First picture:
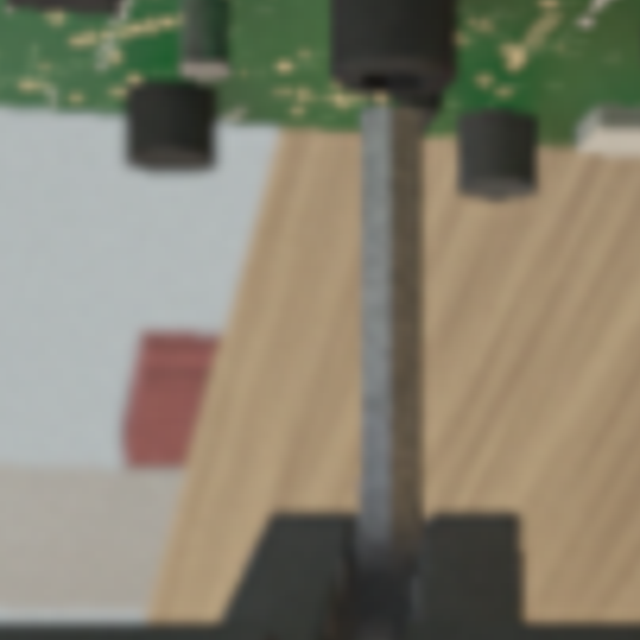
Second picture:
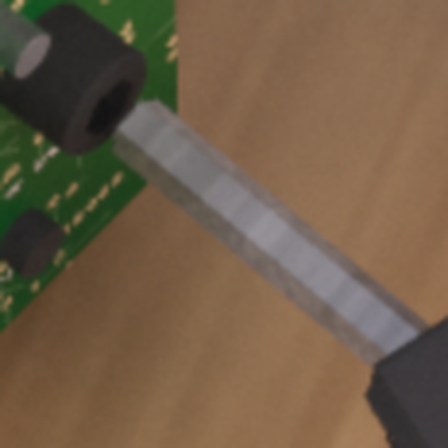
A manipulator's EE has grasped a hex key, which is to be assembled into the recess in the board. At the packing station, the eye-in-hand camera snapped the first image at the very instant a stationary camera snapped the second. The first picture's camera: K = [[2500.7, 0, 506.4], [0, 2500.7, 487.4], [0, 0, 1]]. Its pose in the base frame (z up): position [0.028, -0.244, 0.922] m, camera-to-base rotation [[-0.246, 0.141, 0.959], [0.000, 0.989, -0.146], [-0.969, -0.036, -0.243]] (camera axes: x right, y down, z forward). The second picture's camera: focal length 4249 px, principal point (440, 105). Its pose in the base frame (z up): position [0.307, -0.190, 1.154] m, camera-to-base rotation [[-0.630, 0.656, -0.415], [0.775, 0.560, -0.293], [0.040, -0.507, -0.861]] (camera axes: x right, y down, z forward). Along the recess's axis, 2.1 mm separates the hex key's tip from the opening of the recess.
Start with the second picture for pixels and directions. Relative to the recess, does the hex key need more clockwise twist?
Yes.
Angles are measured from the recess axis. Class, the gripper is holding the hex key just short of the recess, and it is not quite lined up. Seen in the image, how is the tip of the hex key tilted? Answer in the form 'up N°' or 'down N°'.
up 3°
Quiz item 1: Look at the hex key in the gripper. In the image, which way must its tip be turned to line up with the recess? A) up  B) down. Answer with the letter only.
B
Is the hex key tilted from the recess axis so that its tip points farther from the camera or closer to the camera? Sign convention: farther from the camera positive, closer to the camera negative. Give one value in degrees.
0
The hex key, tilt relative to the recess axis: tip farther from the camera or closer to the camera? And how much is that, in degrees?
0°
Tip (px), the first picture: (391, 110)
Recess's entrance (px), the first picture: (393, 82)
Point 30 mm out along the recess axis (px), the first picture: (390, 504)
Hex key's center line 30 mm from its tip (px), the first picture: (391, 536)
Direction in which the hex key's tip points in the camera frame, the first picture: [0.00, -0.99, 0.10]
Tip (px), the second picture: (131, 122)
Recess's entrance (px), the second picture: (109, 107)
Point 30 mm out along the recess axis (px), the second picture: (430, 348)
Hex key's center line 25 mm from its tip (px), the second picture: (388, 336)
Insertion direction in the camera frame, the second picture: [-0.78, -0.56, 0.29]
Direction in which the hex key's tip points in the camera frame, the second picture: [-0.75, -0.60, 0.30]
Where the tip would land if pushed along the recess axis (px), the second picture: (109, 106)
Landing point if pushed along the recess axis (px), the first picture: (391, 82)
